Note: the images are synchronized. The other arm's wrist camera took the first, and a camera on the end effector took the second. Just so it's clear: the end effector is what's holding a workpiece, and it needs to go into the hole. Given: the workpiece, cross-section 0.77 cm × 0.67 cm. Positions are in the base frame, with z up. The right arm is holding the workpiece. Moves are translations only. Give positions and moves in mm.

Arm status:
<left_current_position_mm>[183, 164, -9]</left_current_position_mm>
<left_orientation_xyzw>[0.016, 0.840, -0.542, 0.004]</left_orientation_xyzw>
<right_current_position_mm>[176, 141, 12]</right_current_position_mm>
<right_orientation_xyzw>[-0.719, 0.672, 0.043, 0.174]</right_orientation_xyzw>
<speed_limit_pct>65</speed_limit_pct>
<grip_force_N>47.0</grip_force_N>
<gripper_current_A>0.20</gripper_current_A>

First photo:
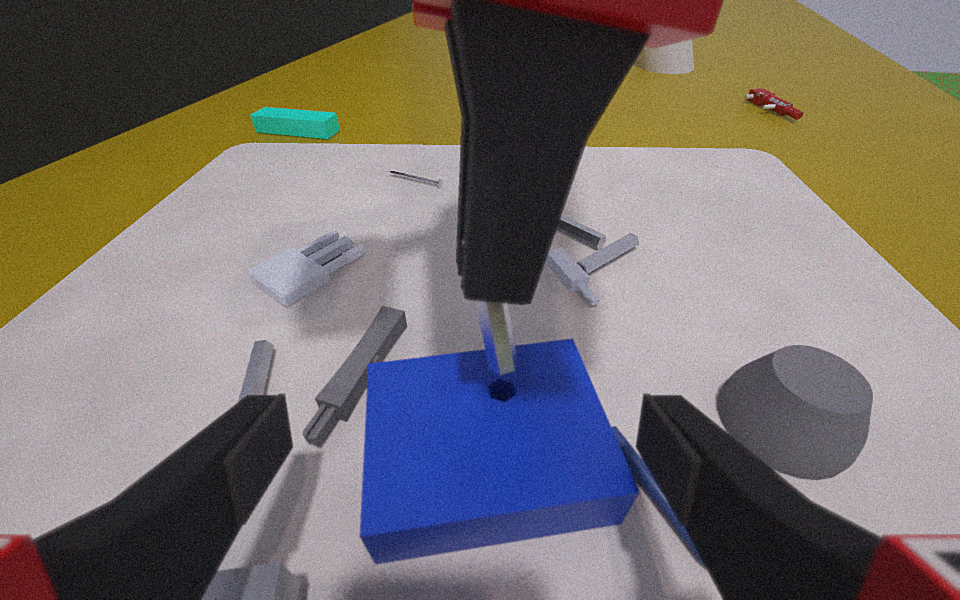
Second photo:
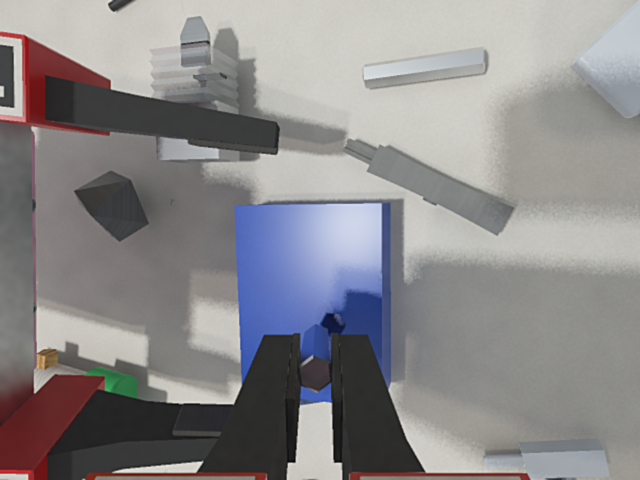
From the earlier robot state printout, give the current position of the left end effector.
[183, 164, -9]
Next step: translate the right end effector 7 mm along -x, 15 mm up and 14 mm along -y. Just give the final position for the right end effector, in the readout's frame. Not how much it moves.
[169, 127, 27]
